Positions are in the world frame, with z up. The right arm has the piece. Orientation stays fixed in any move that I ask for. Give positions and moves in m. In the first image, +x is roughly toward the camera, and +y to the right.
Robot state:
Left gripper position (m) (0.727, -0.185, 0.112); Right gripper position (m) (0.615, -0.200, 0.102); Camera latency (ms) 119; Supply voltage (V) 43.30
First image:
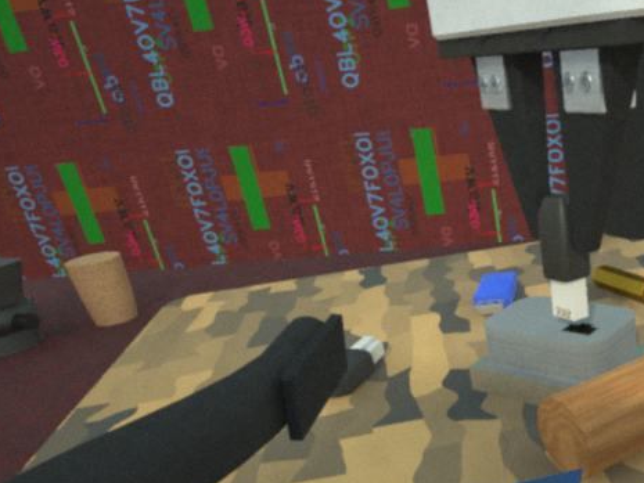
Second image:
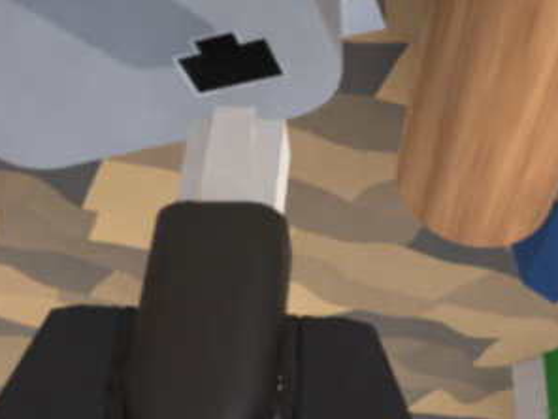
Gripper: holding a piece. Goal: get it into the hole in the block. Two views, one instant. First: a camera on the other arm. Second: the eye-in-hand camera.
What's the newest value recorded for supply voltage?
43.30 V
